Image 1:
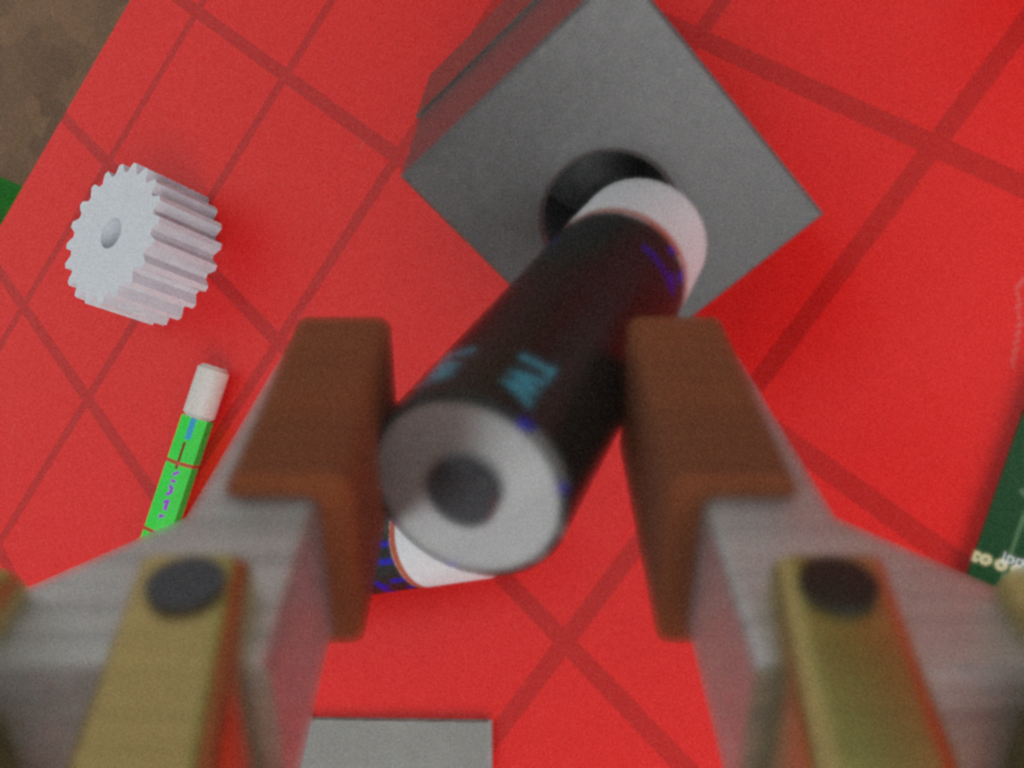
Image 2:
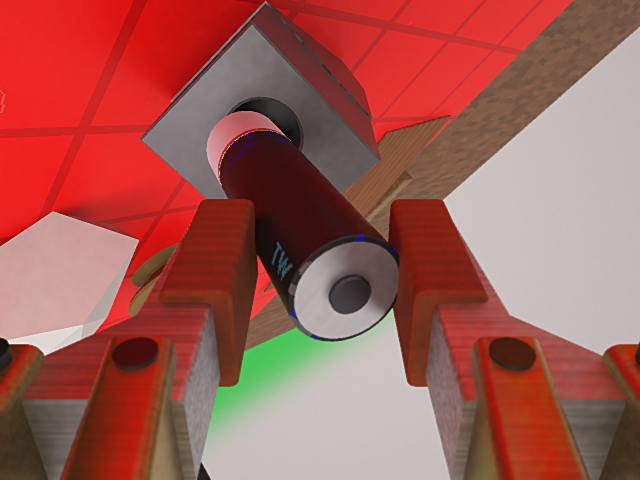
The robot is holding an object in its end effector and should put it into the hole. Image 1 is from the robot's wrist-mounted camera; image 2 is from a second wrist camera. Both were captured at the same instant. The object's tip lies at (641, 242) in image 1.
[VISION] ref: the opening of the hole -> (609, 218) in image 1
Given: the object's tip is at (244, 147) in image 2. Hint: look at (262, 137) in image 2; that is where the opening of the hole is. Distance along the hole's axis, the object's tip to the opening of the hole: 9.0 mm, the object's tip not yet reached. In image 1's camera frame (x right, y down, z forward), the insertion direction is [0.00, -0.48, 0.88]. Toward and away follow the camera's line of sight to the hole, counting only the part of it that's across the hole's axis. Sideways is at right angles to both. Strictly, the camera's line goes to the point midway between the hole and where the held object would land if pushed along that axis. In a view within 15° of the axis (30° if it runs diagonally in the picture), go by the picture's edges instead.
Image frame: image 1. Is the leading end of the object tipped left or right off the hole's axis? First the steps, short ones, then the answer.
Leading end at (641, 242)
50 mm back along its center line: (524, 407)
If it were straight, that would be at (706, 426)
The difference has a component of 167.2 px left
At about 10.47 px/mm, that's 167.2 / 10.47 = 16.0 mm
Its tail end leans asin(16.0 / 50) = 19° that way, so its leading end points right
=> right

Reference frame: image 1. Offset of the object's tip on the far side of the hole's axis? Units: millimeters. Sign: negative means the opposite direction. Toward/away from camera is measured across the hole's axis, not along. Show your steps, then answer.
Image 1: leading end at (641, 242), hole at (609, 218)
Image 2: leading end at (244, 147), hole at (262, 137)
Let g be the gap along the axis, d the offset away from image 1's camera, and s the offset to the right in image 1
s ≈ 3.2 mm
In image 1 it looks 4.5 mm out along the axis: 0.34 g + 0.94 d - 0.03 s = 4.5
In image 2 it looks 3.6 mm out along the axis: 0.33 g - 0.74 d + 0.58 s = 3.6
Solving: g = 9.0 mm, d = 1.6 mm
=> +1.6

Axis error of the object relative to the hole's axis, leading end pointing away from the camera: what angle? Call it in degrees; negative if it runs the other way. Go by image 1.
+8

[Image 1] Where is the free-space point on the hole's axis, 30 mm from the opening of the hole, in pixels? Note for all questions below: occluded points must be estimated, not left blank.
(633, 299)

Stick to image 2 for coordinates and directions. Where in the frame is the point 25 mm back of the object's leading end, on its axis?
(272, 187)

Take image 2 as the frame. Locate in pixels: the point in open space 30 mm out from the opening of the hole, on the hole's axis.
(249, 183)

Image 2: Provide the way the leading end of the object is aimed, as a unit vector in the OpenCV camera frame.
[-0.34, -0.46, 0.82]

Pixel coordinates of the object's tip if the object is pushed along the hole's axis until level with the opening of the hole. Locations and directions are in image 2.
(248, 136)

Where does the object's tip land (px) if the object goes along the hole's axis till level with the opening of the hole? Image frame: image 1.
(633, 221)
